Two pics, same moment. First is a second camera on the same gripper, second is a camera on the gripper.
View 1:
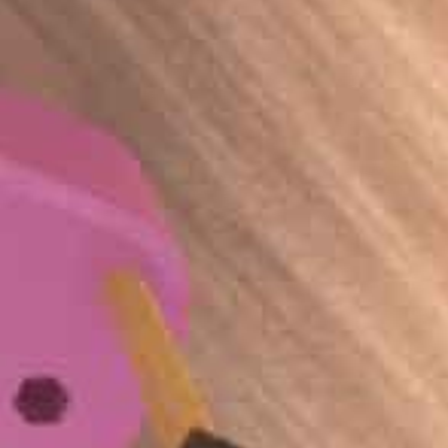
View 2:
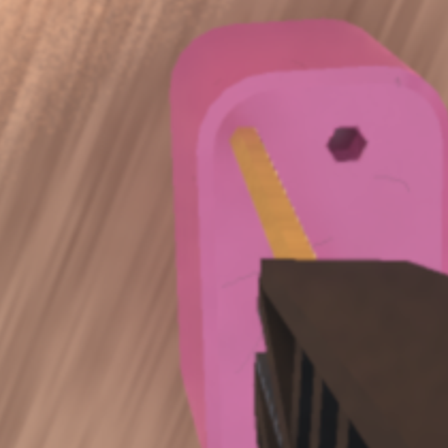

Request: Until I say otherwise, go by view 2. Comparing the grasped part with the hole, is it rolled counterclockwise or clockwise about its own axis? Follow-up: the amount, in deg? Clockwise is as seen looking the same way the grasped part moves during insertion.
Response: clockwise, 4°
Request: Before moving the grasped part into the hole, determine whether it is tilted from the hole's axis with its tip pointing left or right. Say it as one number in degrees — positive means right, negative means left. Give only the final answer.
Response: 3
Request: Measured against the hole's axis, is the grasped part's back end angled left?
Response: yes
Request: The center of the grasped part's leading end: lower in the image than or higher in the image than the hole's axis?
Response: higher
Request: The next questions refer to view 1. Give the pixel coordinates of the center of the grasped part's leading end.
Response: (121,284)
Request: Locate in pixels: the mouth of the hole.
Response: (42,401)
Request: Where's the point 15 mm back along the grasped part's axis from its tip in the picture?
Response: (154,361)
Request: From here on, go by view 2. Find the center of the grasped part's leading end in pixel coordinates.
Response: (245,139)
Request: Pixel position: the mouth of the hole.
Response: (347,144)
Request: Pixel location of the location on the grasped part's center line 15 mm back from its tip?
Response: (268,194)
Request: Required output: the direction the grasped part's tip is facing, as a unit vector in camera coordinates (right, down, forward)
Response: [-0.01, -0.21, 0.98]
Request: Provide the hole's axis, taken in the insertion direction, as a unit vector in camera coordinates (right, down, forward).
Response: [-0.06, -0.20, 0.98]
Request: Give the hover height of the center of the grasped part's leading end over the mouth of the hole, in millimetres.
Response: 0.2 mm
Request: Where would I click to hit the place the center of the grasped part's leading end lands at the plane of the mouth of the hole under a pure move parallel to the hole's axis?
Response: (244,139)
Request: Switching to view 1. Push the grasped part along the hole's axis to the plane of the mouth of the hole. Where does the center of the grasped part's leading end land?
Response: (120,283)
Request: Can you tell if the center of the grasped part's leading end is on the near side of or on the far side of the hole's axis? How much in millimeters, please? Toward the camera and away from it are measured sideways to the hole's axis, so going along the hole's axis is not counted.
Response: near side, 6.9 mm
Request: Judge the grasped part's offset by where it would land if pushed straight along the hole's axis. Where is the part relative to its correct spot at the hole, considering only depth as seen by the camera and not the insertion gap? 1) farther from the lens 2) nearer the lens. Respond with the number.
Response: 2
